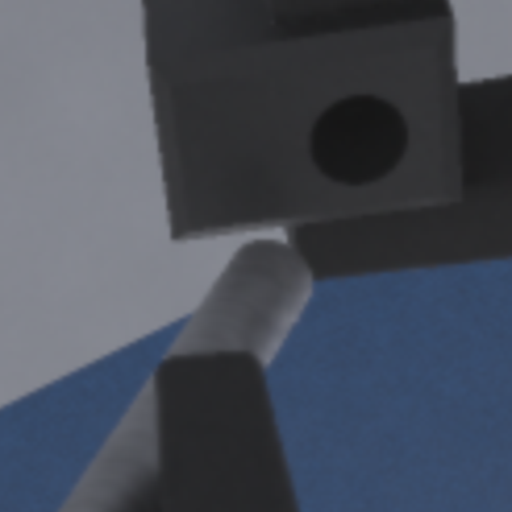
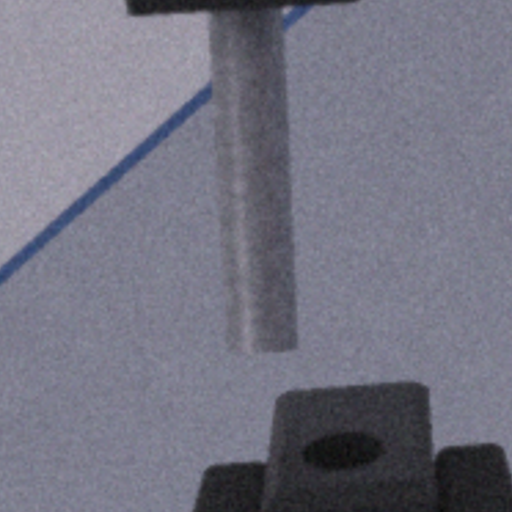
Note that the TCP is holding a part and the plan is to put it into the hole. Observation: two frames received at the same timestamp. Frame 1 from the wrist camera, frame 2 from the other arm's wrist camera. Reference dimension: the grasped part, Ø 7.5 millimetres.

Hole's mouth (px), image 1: (358, 140)
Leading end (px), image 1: (270, 278)
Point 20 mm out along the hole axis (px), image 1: (384, 254)
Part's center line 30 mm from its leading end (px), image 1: (150, 464)
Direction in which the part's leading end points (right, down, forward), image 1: [0.37, -0.61, 0.70]
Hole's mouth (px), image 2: (342, 451)
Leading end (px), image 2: (262, 351)
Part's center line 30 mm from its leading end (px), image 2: (247, 44)
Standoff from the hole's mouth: 7.7 mm
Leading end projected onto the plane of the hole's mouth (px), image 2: (272, 417)
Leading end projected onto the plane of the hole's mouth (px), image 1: (264, 235)
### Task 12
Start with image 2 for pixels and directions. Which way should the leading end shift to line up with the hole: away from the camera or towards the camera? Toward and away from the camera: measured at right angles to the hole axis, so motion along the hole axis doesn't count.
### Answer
Towards
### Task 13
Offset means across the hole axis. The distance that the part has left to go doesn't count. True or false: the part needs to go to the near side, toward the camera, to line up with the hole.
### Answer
True
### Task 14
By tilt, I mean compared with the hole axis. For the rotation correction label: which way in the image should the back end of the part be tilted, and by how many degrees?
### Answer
Left, 5°
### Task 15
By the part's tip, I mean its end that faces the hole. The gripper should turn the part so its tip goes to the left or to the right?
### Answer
So the tip goes to the right.
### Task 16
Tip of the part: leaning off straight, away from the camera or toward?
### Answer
Toward
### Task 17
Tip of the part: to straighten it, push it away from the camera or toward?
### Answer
Away
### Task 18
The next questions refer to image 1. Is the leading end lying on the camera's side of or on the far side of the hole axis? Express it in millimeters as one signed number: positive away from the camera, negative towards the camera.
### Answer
7.1
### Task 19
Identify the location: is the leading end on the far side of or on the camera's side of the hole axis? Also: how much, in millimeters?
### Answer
Far side, 7.1 mm
